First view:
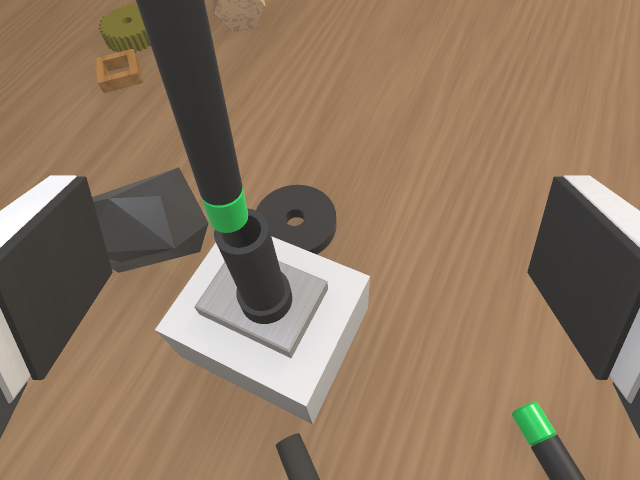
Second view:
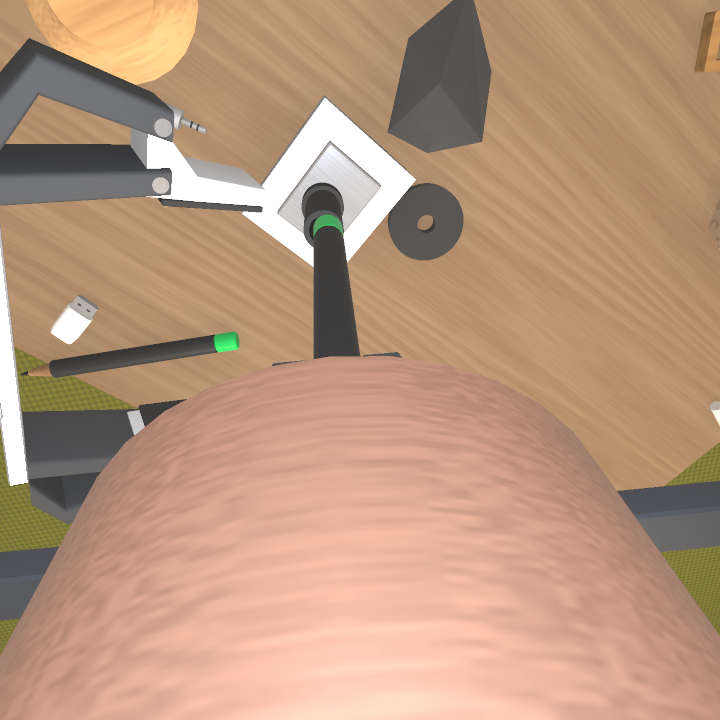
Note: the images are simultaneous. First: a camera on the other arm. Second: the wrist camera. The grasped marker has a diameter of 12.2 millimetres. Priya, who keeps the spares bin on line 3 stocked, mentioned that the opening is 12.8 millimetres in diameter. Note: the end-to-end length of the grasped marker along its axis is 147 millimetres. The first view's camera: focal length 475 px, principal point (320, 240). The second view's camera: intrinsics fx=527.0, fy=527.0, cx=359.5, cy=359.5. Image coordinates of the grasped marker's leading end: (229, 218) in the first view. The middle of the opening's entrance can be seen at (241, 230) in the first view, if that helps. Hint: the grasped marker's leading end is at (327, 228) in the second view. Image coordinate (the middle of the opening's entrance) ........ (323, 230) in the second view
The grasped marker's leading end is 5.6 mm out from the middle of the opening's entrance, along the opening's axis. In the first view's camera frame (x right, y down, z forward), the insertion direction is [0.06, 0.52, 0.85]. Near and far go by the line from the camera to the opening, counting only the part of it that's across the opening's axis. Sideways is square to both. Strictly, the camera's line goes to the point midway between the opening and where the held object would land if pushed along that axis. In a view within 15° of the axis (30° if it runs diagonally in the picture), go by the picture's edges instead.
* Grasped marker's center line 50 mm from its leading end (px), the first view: (194, 88)
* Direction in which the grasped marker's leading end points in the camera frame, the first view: [-0.01, 0.54, 0.84]
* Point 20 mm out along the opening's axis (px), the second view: (324, 243)
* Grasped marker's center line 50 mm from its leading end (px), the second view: (331, 275)
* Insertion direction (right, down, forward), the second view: [-0.07, -0.48, 0.87]
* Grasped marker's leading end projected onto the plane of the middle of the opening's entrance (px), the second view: (327, 224)
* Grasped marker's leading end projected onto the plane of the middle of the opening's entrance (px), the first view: (232, 228)
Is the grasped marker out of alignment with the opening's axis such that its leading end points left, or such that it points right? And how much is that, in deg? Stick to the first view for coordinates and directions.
Left, 4°
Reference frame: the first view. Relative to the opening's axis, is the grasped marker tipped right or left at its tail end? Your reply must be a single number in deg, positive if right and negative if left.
+4
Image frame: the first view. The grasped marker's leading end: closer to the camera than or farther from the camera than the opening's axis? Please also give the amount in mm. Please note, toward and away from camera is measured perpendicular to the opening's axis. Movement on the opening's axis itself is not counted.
Farther, 2 mm
